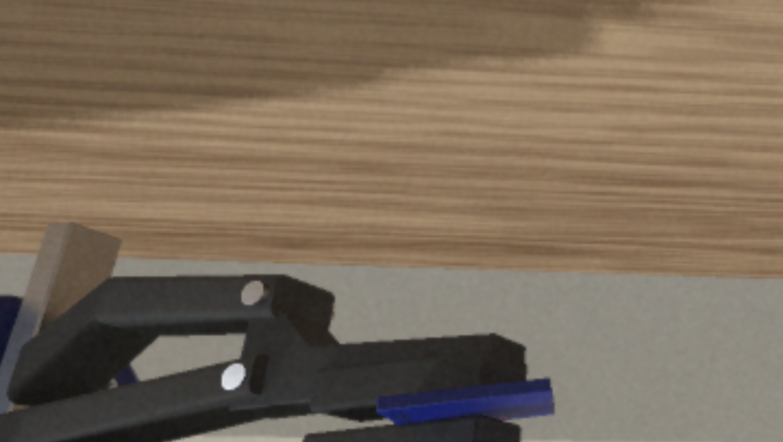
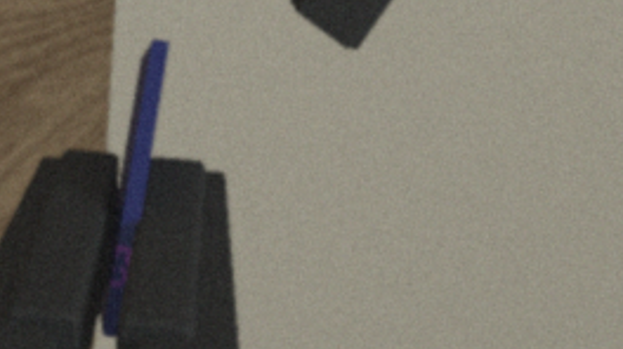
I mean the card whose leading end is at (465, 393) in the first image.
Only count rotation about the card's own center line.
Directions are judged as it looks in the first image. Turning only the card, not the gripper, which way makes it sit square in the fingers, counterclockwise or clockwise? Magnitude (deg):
clockwise, 7 degrees
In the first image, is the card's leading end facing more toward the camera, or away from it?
toward
